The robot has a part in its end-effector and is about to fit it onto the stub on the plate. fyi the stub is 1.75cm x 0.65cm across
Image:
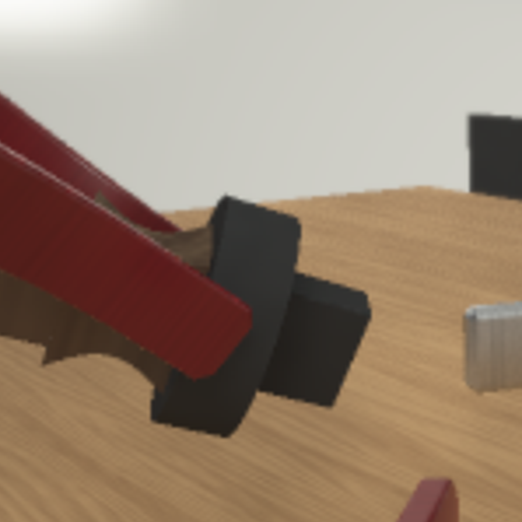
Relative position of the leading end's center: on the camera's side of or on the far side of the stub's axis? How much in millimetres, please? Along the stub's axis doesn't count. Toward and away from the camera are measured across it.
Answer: Unclear from this view: somewhere between 1 mm to the far side and 13 mm to the far side. I'd look again from closer, or from another side.
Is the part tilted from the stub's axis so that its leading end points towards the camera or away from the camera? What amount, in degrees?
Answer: 5° away
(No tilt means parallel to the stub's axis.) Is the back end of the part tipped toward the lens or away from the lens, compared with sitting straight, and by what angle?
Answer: Toward the lens, 5°
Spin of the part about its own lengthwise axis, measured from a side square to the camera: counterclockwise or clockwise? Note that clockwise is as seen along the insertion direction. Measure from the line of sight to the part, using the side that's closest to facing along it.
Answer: Clockwise
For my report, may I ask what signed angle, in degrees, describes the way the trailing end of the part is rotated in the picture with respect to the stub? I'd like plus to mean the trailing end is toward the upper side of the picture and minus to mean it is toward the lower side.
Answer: +21°
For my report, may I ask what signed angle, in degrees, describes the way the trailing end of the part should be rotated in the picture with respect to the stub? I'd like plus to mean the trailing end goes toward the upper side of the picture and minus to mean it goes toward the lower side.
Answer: -21°
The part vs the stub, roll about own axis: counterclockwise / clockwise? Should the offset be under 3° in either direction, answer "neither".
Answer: Clockwise
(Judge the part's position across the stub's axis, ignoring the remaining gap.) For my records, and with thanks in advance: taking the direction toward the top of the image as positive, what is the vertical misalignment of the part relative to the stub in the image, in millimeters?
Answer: +3 mm
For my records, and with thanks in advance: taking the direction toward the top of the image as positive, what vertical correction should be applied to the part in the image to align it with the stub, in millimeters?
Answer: -3 mm
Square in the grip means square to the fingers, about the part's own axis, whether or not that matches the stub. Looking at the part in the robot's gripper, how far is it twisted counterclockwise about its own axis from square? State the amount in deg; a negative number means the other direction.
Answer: -14
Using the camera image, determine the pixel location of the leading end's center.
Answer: (349, 350)
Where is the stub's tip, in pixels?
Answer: (466, 351)
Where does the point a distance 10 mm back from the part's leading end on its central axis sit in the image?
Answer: (298, 336)
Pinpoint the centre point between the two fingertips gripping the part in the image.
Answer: (220, 319)
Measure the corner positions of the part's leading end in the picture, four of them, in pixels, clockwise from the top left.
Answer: (367, 291), (373, 315), (332, 410), (328, 383)
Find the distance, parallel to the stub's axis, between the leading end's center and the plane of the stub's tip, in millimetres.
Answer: 21 mm
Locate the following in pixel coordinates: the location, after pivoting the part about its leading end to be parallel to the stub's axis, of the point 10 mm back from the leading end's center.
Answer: (296, 356)
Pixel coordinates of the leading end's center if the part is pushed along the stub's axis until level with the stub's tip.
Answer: (457, 339)
